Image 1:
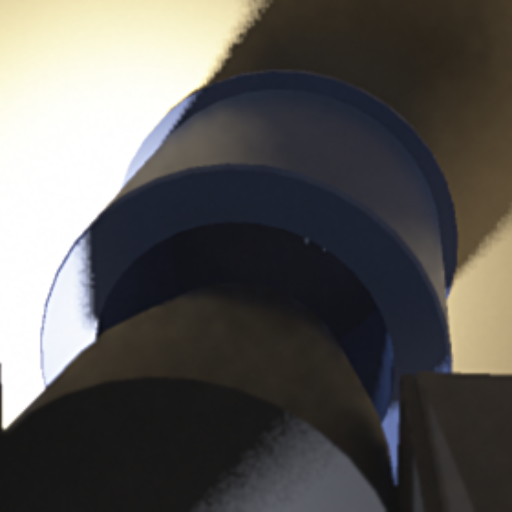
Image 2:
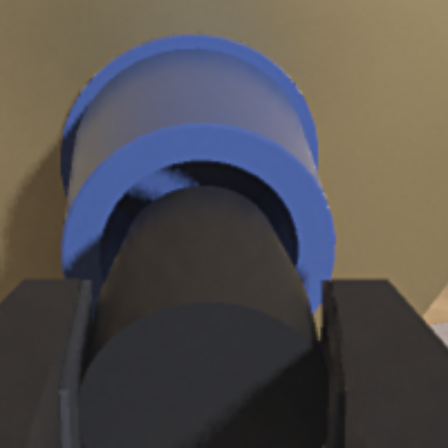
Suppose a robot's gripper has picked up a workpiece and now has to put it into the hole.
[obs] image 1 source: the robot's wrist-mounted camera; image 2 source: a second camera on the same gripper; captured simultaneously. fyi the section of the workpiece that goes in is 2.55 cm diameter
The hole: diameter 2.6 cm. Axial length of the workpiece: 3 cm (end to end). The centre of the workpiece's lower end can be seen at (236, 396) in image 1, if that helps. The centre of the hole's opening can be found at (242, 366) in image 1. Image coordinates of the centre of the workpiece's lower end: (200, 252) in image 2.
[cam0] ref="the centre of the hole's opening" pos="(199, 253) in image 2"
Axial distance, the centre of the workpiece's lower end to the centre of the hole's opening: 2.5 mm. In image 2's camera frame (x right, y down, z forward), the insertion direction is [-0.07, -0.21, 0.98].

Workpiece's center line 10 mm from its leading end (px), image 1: (219, 451)
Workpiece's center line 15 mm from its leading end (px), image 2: (203, 325)
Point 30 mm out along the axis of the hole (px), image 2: (212, 386)
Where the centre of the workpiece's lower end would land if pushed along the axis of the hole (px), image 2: (199, 243)
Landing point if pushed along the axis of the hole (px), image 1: (241, 382)

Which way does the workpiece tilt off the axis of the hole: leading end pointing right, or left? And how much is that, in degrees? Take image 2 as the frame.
2 deg right

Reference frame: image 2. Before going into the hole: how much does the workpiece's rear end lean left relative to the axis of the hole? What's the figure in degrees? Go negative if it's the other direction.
2

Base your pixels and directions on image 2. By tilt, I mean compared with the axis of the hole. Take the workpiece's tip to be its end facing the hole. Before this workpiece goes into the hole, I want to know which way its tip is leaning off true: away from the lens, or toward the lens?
Toward the lens

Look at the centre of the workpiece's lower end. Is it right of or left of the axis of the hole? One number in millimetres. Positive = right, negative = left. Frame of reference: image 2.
0

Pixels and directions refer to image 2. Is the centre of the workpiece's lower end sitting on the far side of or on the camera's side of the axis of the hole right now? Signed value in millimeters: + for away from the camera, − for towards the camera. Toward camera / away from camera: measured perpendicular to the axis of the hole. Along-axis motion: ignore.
-1

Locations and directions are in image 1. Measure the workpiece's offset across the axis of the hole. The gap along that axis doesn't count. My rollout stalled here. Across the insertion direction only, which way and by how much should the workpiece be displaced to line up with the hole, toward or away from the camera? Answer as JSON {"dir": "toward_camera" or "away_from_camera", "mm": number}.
{"dir": "toward_camera", "mm": 1}

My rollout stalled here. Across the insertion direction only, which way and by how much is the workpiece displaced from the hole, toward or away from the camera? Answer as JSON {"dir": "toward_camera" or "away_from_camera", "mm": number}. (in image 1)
{"dir": "away_from_camera", "mm": 1}

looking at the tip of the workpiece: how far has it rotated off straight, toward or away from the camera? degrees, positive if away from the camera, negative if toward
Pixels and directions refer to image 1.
+6°

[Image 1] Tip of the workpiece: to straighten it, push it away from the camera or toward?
Toward
